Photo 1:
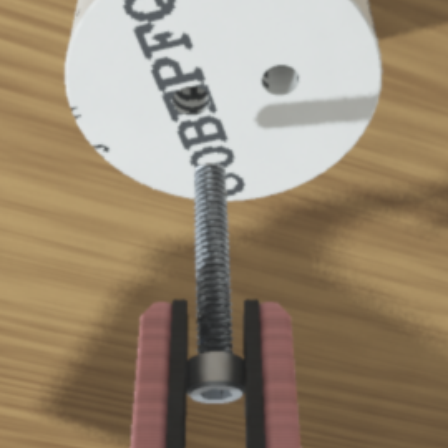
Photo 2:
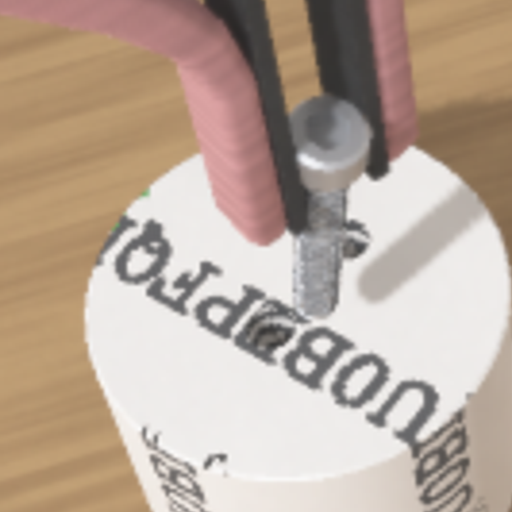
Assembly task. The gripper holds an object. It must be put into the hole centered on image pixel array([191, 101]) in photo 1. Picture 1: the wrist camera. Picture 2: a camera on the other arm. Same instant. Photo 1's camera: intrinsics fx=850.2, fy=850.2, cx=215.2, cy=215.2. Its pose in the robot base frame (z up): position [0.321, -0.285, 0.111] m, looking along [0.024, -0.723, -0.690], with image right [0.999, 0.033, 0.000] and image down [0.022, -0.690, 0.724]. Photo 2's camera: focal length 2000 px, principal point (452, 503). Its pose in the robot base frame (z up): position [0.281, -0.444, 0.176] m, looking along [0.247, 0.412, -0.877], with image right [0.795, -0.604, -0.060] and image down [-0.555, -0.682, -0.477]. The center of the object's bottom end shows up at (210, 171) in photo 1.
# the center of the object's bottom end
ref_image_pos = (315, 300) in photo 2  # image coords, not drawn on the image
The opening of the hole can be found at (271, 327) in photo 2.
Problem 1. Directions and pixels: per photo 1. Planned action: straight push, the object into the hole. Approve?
Not yet. Swing the object's rear end 12° to the near side, pivoting on its tip. Shift the object 2 mm left and 5 mm to the near side. Then push it straight in.
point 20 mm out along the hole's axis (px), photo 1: (187, 219)
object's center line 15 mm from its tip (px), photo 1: (213, 281)
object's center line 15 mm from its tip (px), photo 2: (321, 216)
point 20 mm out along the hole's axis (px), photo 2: (236, 188)
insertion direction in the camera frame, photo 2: [0.06, 0.48, 0.88]
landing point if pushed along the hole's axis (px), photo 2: (325, 347)
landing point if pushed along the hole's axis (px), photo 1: (210, 131)
